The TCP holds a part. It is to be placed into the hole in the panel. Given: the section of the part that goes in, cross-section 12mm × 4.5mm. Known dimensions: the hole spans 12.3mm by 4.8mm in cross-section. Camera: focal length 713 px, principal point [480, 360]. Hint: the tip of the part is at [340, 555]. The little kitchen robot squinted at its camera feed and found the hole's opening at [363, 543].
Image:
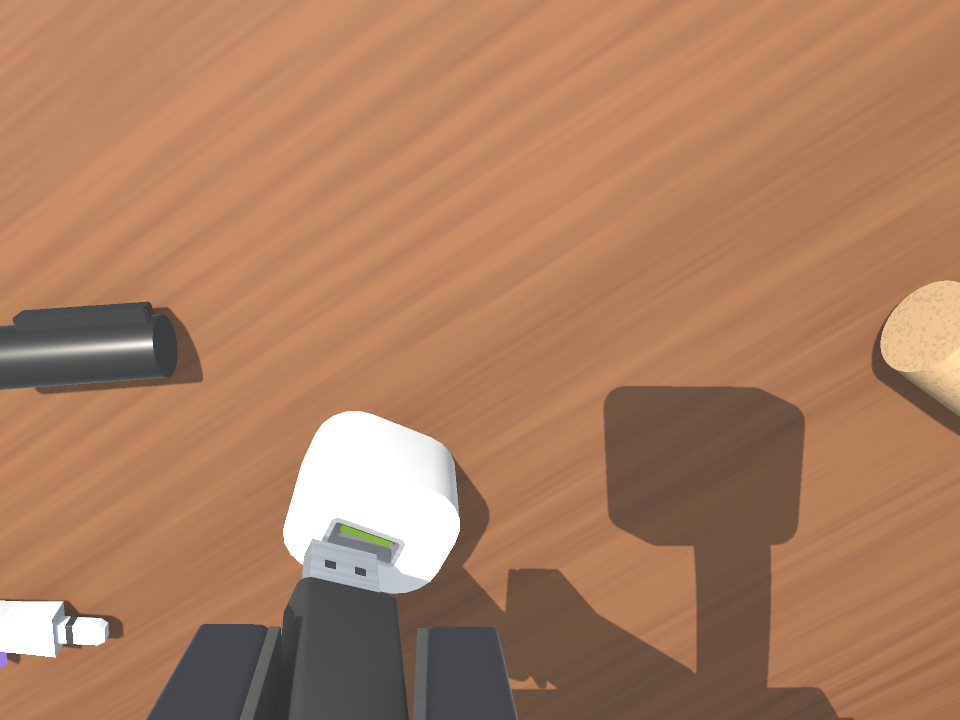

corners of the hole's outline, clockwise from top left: [336, 521], [400, 544], [389, 563], [326, 542]
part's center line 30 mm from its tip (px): [341, 701]
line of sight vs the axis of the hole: 38 deg
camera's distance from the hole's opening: 13.4 cm
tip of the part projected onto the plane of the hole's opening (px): [342, 544]

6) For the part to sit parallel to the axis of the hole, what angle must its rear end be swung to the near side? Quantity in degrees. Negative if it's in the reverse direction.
2

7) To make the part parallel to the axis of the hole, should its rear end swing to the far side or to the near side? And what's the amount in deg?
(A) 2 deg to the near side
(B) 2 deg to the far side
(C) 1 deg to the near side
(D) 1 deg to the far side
A

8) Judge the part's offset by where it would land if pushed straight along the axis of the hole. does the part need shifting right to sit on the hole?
yes

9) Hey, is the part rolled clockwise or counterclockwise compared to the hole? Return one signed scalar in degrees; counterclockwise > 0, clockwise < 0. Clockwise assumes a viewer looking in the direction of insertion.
1

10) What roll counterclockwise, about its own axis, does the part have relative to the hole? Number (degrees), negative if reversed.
1

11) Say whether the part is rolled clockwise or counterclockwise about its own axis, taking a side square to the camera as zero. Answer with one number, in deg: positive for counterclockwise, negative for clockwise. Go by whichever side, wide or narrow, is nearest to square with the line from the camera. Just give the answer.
-21

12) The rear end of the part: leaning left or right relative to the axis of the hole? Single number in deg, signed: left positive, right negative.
-6

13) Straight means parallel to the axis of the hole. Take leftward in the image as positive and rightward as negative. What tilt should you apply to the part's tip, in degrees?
-6°

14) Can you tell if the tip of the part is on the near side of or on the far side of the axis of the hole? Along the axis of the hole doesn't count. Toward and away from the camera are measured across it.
far side

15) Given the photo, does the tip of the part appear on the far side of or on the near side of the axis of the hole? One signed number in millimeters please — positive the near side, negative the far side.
-0.8
